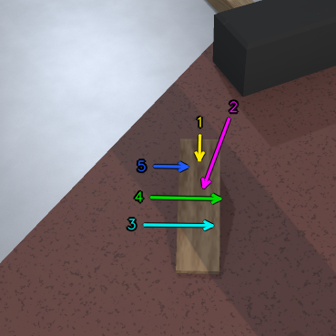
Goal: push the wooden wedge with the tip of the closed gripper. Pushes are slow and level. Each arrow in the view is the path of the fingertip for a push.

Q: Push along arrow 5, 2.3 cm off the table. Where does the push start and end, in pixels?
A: From [154, 166] to [187, 166]

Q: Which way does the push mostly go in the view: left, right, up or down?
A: right

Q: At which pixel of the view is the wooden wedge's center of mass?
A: [199, 193]

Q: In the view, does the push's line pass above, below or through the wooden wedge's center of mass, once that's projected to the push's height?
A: Above it

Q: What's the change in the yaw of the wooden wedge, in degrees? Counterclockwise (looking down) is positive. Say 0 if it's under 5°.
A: -21
